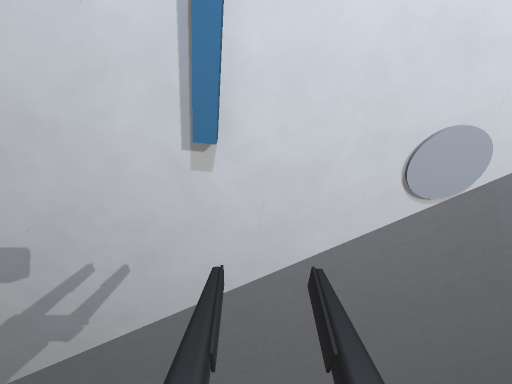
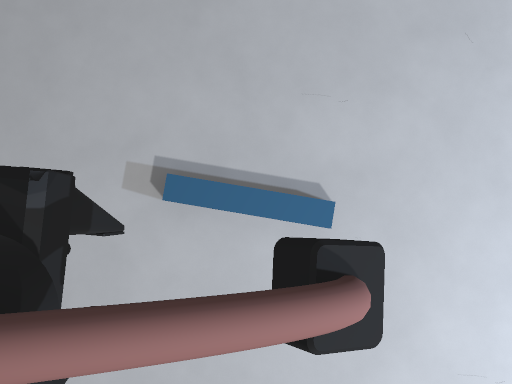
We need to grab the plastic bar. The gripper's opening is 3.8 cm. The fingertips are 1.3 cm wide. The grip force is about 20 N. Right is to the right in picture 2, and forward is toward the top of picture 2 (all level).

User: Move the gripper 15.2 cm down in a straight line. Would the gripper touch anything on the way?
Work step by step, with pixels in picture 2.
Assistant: Path of the gripper's tip: (107, 269) to (161, 251)
Height above the table: 18.1 cm to 3.0 cm
Nothing is in the way.
Answer: No.
